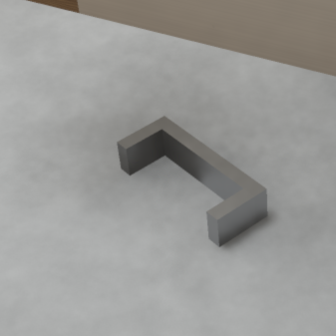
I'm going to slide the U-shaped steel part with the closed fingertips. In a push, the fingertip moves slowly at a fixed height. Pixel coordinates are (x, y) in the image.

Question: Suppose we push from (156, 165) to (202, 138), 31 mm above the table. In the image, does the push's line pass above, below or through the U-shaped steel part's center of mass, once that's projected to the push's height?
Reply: Above it

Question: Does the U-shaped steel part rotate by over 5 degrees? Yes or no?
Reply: Yes
